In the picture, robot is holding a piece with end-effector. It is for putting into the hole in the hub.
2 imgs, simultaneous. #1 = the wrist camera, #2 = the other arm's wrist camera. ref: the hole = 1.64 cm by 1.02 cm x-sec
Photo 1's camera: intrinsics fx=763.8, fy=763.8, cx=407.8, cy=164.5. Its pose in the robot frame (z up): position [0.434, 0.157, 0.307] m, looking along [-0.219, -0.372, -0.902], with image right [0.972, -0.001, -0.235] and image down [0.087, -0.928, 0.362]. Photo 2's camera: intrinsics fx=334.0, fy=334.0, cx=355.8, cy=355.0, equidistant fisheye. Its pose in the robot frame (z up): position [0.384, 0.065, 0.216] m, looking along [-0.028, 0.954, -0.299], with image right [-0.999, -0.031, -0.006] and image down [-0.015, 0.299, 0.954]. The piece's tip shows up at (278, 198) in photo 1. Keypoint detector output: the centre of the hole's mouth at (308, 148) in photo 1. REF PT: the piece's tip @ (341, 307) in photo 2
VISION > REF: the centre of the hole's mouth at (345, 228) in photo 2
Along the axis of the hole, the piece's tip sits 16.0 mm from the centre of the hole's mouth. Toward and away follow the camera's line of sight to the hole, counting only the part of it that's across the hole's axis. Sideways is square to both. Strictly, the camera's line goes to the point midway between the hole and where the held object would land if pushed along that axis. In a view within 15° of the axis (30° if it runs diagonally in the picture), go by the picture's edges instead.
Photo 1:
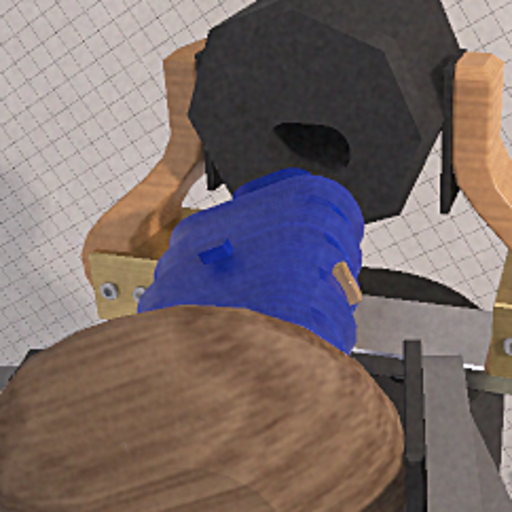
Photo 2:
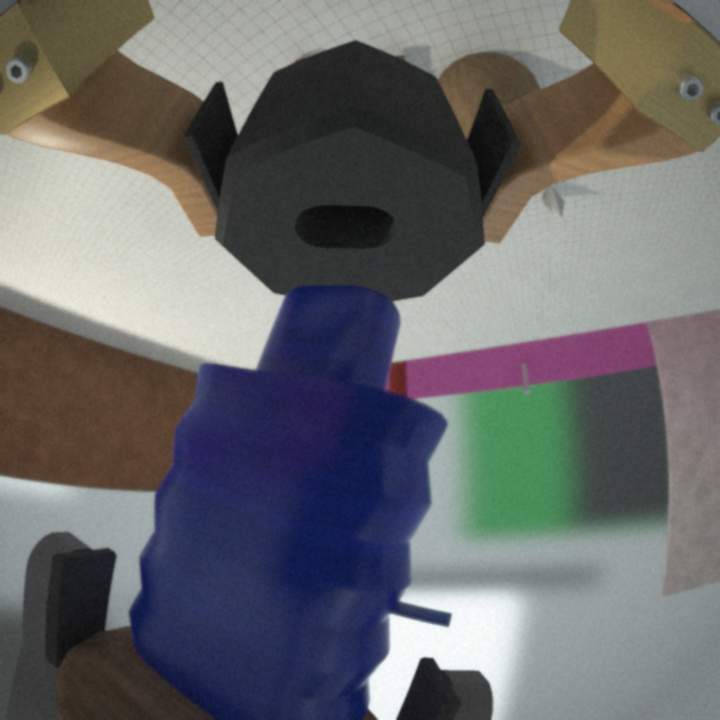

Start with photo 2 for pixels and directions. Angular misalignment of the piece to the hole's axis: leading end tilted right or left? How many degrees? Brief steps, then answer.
Leading end at (341, 307)
50 mm back along its center line: (233, 680)
If it were straight, that would be at (336, 697)
The difference has a component of 103.1 px left
At about 8.49 px/mm, that's 103.1 / 8.49 = 12.1 mm
Its tail end leans asin(12.1 / 50) = 14° that way, so its leading end points right
Answer: right, 14°
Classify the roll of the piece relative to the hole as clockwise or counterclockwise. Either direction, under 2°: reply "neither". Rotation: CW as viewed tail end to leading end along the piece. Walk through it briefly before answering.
Across its leading end, its midline runs from (293, 306) to (397, 309)
Matched to the hole, that would run from (286, 294) to (398, 320)
So it's rolled about 21° counterclockwise
Answer: counterclockwise
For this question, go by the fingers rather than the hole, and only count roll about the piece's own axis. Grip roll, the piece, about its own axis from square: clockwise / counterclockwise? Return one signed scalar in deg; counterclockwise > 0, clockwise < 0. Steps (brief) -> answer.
Across its leading end, its midline runs from (293, 306) to (397, 309)
Square in the fingers, that would run from (286, 294) to (398, 320)
So it's rolled about 21° counterclockwise
Answer: 21
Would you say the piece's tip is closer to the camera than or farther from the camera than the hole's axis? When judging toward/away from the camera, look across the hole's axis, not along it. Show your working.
Photo 2: leading end at (341, 307), hole at (345, 228)
Photo 1: leading end at (278, 198), hole at (308, 148)
Let g be the gap along the axis, d the offset away from photo 2's camera, and s the offset to the right in photo 2
s ≈ -0.2 mm
In photo 2 it looks 10.2 mm out along the axis: 0.72 g + 0.69 d = 10.2
In photo 1 it looks 9.8 mm out along the axis: 0.54 g - 0.66 d + 0.52 s = 9.8
Solving: g = 16.0 mm, d = -1.9 mm
Answer: closer
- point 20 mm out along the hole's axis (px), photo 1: (266, 199)
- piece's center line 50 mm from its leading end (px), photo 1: (215, 418)
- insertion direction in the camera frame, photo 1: [0.23, -0.44, 0.87]
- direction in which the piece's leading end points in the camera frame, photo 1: [-0.01, -0.45, 0.89]
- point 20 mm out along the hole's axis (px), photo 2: (341, 341)
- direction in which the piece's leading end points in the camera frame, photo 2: [0.25, -0.89, 0.38]
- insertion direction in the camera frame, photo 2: [0.01, -0.93, 0.38]
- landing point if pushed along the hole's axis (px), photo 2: (344, 220)
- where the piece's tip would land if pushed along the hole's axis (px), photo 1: (310, 157)
